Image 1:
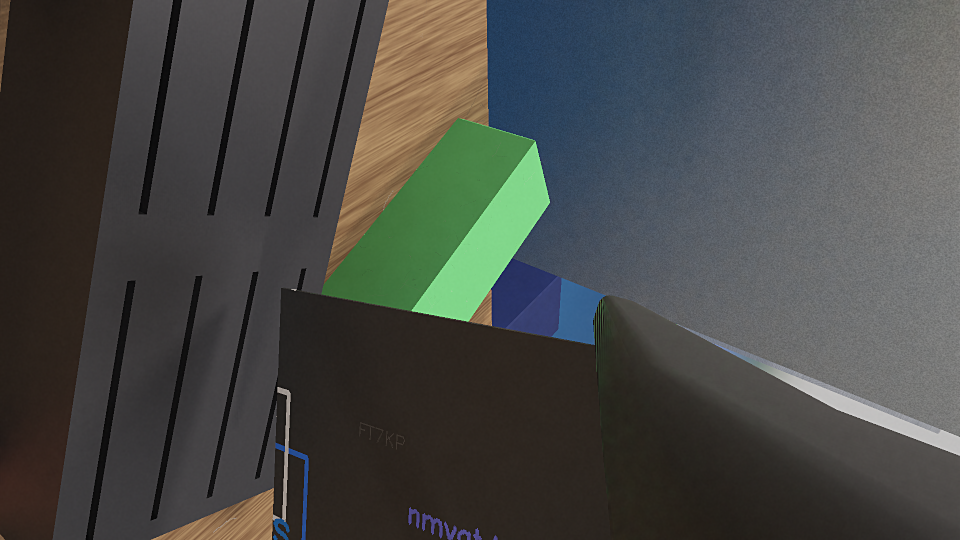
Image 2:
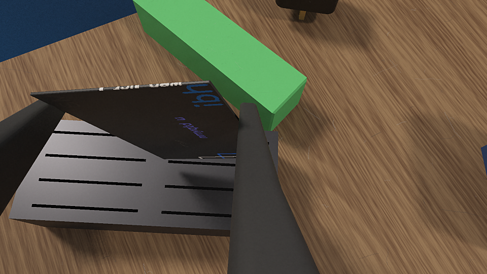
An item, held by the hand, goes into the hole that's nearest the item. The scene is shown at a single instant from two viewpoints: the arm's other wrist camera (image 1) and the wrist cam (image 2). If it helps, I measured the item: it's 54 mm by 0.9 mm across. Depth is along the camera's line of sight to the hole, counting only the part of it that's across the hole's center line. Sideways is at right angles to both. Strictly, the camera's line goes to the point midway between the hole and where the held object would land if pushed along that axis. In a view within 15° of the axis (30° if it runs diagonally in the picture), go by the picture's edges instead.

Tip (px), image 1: (277, 418)
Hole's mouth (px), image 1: (231, 389)
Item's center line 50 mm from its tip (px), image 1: (471, 490)
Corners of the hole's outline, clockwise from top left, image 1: (252, 275), (258, 275), (212, 493), (206, 495)
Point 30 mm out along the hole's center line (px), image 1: (329, 453)
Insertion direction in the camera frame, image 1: [-0.81, -0.34, 0.47]
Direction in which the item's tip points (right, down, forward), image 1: [-0.80, -0.10, 0.59]
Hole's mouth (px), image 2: (218, 164)
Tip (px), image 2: (213, 157)
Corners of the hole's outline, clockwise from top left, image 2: (169, 160), (267, 165), (266, 168), (169, 163)
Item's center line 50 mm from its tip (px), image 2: (171, 127)
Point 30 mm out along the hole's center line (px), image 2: (215, 145)
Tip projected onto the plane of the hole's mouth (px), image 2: (215, 167)
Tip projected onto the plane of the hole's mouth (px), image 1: (226, 385)
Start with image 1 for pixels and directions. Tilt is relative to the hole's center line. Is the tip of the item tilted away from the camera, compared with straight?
Yes
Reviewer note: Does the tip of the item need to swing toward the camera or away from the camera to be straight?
The tip needs to swing 13° toward the camera.
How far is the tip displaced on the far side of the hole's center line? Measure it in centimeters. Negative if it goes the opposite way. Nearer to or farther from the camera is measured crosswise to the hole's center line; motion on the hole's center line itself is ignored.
-0.2
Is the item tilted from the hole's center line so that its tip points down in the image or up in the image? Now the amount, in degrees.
Down, 8°
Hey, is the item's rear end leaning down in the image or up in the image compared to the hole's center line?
Up
